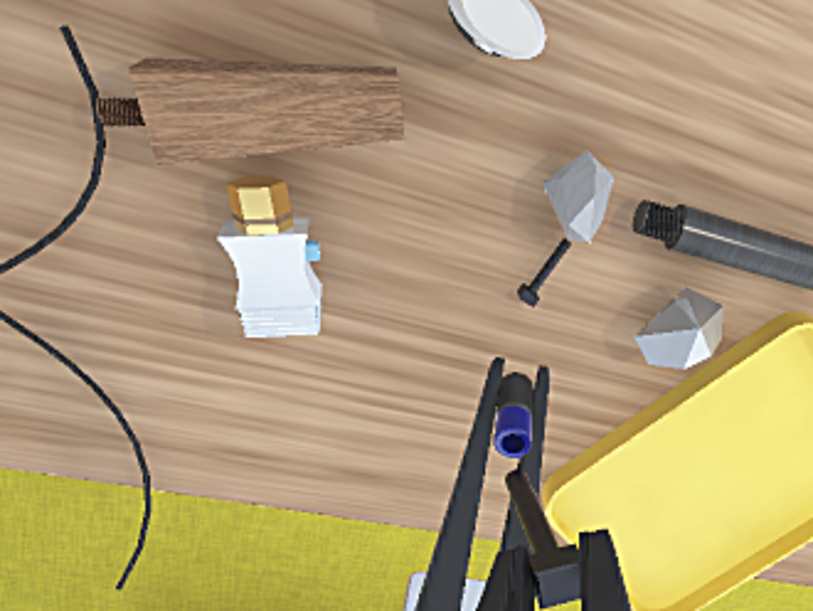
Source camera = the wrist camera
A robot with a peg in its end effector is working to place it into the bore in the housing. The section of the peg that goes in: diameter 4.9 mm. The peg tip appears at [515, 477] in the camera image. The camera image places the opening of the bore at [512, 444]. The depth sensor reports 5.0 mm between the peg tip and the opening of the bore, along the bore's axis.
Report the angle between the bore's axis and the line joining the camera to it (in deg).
36 deg
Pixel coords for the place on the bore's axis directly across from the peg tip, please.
[511, 458]
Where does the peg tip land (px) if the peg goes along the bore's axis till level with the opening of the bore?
[516, 463]
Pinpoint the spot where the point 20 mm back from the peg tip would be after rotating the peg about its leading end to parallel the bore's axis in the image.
[511, 541]
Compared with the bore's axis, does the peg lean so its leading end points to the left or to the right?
left
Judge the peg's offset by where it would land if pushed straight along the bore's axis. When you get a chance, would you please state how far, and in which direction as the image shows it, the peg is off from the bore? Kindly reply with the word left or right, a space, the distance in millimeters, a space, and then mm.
right 1.0 mm
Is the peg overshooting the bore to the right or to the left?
right
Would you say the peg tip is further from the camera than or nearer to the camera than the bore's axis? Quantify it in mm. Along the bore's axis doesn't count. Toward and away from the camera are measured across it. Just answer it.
further, 5.0 mm
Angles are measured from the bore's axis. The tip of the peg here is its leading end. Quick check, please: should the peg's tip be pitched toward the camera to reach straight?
Yes
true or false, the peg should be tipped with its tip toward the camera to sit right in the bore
true
